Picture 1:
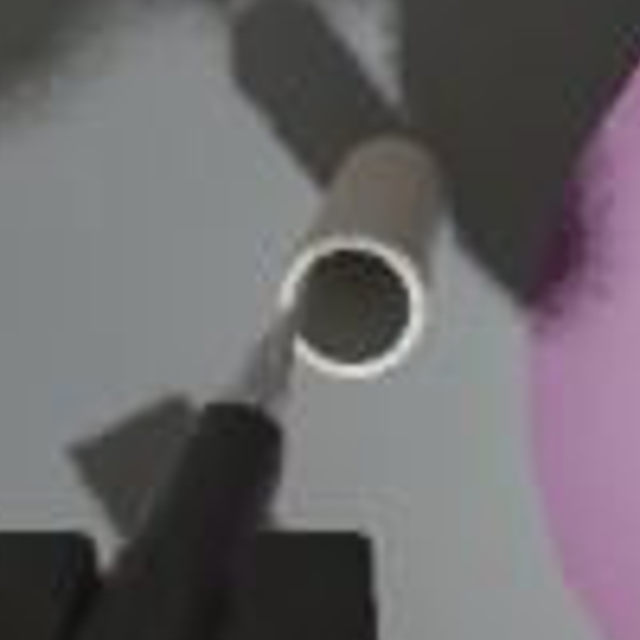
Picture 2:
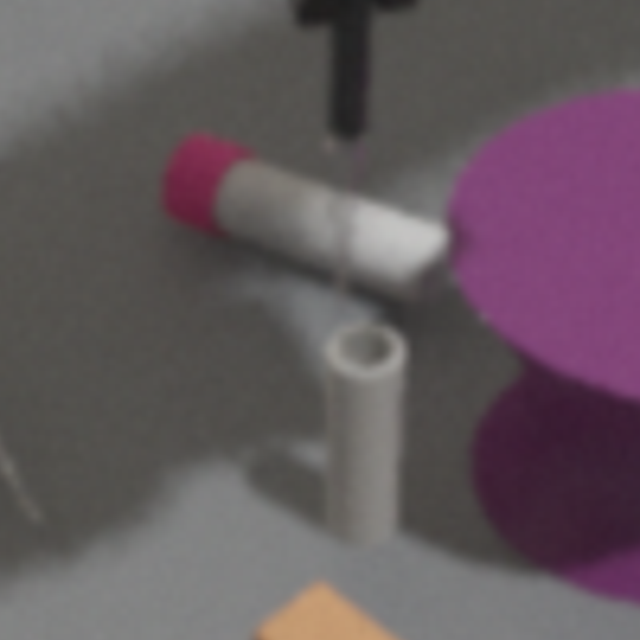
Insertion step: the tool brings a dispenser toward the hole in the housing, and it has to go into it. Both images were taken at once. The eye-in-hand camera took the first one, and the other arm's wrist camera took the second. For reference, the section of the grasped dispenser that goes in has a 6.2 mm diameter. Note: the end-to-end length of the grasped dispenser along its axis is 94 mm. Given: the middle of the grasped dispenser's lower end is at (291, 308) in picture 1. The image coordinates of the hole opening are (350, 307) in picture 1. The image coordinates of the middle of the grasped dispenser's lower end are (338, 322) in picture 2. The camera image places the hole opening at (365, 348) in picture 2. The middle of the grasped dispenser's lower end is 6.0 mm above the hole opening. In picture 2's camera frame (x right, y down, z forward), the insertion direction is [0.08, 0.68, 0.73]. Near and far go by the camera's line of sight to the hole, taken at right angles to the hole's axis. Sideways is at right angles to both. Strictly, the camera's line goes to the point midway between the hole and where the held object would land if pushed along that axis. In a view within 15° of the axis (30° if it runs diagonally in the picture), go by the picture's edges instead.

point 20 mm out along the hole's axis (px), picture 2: (367, 261)
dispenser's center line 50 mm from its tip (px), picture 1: (205, 519)
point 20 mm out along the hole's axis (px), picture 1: (324, 382)
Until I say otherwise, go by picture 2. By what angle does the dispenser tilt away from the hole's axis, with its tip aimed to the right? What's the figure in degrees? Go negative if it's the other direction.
-1
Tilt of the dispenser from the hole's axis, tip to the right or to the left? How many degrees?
left, 1 degree
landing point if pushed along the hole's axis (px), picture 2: (338, 347)
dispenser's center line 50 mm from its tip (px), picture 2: (349, 65)
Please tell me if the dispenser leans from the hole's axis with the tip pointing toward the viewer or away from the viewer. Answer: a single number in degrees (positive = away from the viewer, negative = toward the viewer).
-4
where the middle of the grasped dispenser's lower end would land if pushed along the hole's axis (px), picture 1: (300, 288)
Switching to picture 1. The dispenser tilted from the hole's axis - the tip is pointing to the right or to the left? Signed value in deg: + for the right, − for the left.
-1
